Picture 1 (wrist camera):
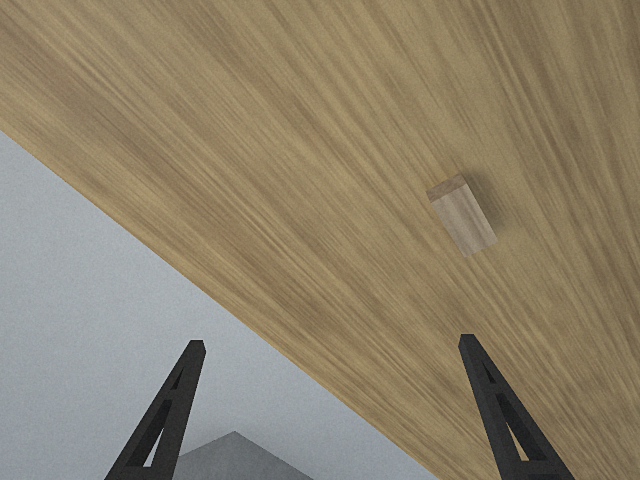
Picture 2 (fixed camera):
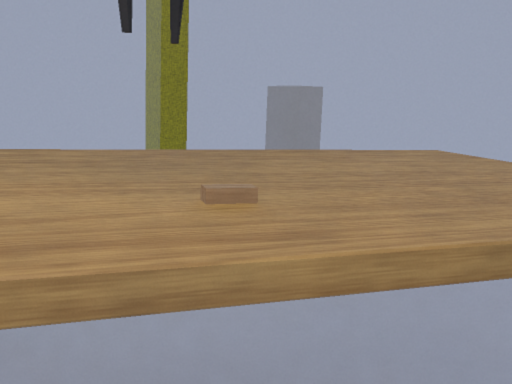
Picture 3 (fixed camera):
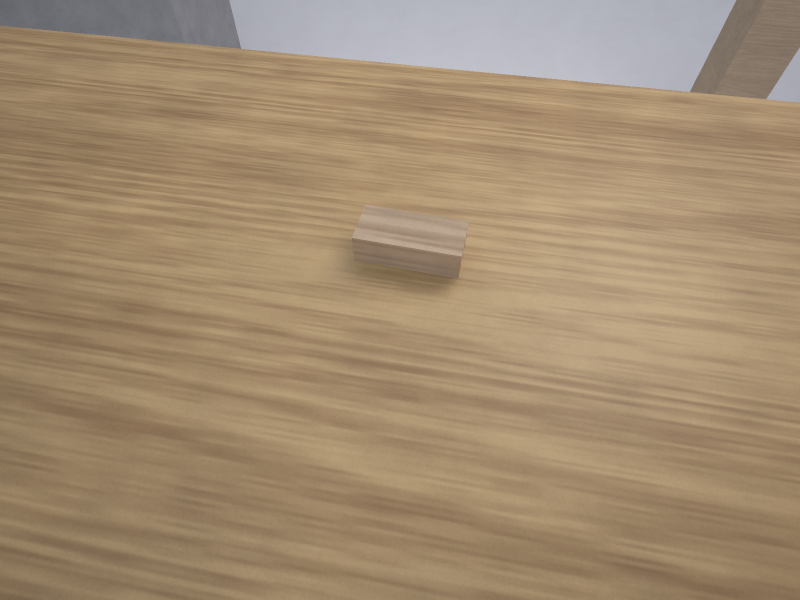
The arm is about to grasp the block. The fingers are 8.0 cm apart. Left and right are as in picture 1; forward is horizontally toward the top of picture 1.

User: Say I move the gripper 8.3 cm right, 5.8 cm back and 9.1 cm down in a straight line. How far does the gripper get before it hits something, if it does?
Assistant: All the way
